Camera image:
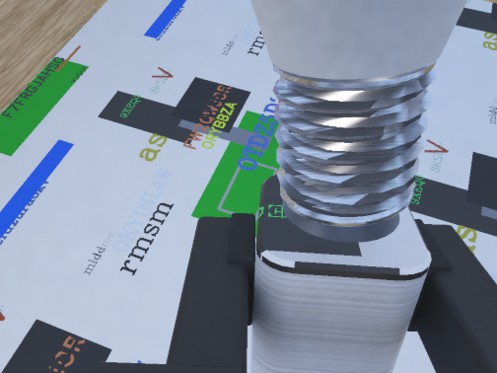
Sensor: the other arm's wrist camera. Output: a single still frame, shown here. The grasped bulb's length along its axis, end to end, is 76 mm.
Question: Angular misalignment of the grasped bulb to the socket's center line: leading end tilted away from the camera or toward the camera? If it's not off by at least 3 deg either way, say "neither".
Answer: Away

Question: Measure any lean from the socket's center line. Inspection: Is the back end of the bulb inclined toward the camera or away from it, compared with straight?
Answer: The back end is inclined 5° toward the camera.
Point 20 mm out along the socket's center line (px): (354, 128)
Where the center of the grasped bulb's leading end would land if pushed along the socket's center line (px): (334, 243)

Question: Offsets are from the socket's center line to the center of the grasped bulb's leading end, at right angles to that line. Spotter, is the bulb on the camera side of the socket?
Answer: Yes
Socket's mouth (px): (339, 208)
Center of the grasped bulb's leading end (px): (344, 190)
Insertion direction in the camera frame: [-0.02, 0.82, 0.57]
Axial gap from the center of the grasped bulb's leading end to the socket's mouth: 12.9 mm
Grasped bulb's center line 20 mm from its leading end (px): (350, 88)

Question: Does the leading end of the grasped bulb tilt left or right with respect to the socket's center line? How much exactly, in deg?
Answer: 5 deg right

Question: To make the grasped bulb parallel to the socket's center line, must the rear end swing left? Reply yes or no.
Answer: No
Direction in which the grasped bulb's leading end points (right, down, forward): [0.09, 0.78, 0.61]
